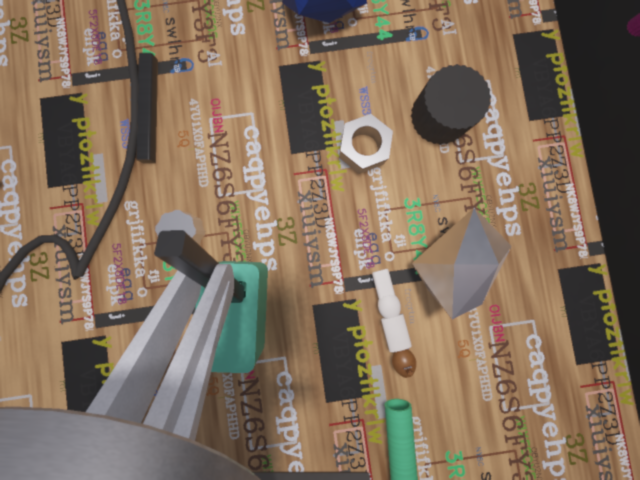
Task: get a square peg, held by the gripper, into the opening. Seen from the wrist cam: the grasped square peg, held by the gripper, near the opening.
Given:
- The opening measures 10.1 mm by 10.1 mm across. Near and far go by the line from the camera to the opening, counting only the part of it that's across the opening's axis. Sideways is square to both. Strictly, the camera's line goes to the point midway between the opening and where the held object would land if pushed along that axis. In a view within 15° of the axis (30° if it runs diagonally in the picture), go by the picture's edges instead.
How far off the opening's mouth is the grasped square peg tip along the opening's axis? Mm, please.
7.5 mm
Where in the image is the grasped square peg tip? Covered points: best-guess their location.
(235, 293)
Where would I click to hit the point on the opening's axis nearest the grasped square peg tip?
(234, 291)
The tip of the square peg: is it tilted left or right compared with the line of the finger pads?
Right
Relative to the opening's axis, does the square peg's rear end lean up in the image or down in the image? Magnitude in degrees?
Up, 20°
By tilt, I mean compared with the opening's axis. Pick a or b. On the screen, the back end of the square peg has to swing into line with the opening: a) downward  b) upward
a
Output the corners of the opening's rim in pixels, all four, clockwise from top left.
(229, 280), (246, 281), (245, 298), (228, 298)
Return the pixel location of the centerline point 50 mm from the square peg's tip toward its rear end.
(199, 266)
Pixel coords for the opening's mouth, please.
(237, 289)
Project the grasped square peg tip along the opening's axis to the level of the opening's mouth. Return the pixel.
(238, 292)
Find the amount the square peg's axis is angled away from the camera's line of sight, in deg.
22°
